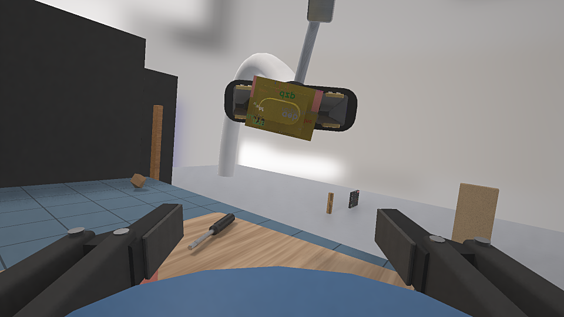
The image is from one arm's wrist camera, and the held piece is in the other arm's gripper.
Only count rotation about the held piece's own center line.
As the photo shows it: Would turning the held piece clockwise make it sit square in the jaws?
No
